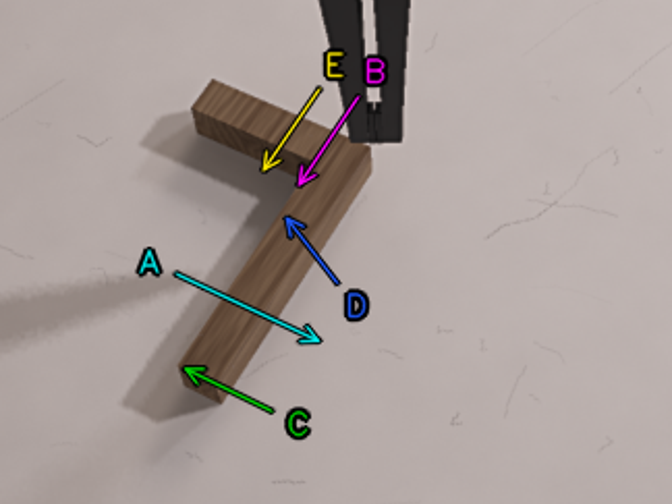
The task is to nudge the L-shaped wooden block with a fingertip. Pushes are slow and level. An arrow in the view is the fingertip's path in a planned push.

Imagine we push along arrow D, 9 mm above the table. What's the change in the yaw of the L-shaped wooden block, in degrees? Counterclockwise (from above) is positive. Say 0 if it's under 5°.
0
